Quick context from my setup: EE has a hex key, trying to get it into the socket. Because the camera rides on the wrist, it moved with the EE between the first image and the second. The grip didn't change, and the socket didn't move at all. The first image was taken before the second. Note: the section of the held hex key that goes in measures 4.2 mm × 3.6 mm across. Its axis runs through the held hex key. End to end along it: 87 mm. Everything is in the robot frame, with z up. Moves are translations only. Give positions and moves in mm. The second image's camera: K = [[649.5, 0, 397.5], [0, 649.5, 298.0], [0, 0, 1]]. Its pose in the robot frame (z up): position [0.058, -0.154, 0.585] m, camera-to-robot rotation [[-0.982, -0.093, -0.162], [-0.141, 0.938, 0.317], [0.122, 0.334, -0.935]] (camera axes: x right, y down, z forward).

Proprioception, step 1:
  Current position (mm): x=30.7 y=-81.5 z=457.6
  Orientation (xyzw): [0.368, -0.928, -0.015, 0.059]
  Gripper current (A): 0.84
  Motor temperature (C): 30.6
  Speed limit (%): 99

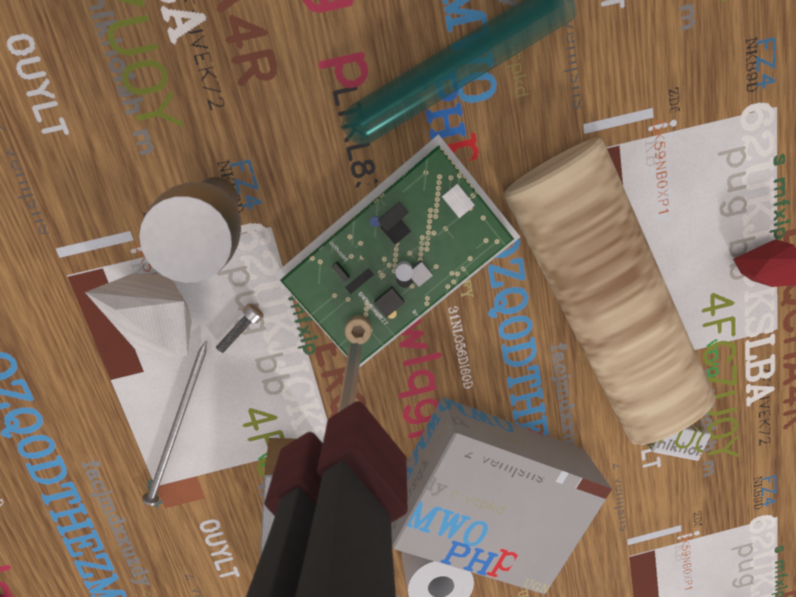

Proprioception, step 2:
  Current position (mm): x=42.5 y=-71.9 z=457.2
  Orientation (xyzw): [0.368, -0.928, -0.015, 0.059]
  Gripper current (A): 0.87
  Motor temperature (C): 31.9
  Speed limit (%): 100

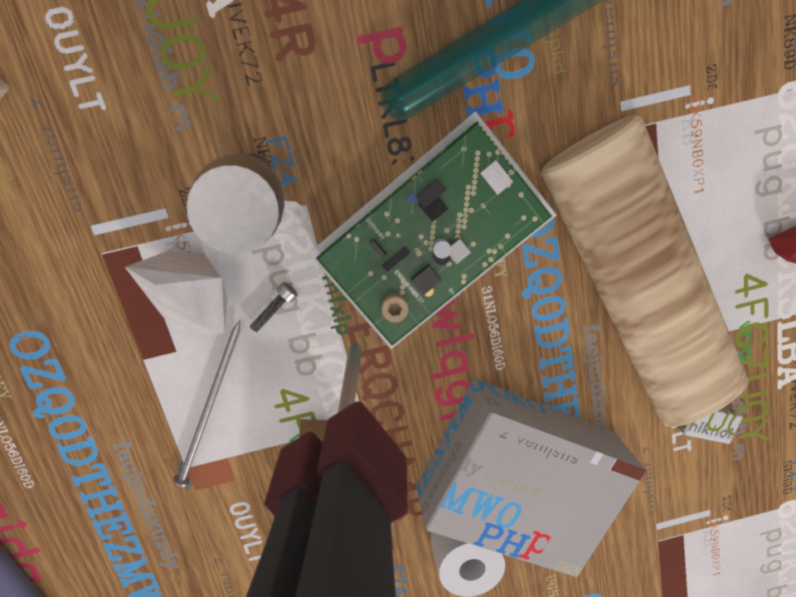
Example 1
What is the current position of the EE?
x=42.5 y=-71.9 z=457.2
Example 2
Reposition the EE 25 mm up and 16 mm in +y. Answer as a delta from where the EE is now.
x=0.0 y=16.0 z=25.0
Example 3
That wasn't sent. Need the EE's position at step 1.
x=30.7 y=-81.5 z=457.6
